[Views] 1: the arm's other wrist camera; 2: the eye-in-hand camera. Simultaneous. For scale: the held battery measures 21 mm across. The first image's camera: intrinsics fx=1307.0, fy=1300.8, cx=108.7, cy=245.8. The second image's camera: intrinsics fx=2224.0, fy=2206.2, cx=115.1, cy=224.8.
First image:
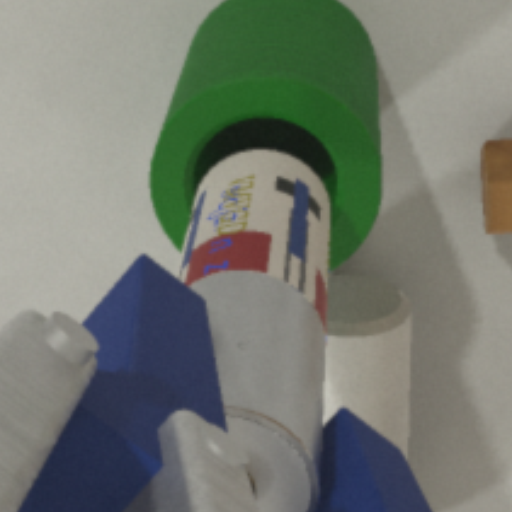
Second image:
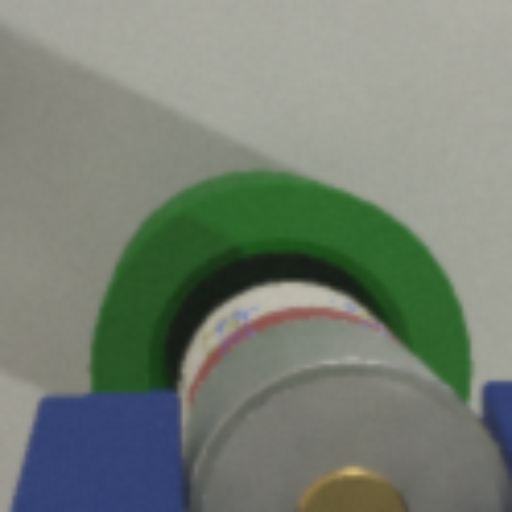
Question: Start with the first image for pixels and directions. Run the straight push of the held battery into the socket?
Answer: Not yet. Move the held battery 1.0 mm further from the camera. Then guide it straight in.
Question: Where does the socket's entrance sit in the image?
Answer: [264, 187]
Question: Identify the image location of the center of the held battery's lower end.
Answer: [261, 210]
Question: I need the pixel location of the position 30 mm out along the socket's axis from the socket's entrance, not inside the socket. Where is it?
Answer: [251, 274]
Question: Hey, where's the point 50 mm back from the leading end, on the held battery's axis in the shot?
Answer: [237, 386]
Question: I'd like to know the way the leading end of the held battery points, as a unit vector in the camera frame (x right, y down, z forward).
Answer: [0.16, -0.45, 0.88]
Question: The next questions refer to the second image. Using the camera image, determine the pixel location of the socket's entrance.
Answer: [280, 370]
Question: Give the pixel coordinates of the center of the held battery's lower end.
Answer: [291, 392]
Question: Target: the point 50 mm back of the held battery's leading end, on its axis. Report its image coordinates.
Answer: [328, 475]
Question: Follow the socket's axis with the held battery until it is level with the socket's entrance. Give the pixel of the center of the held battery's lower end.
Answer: [285, 379]
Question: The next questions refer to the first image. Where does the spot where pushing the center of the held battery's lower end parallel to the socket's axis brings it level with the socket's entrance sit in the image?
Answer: [266, 182]
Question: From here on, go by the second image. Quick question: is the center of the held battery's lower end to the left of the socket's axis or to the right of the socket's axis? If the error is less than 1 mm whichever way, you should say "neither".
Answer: neither
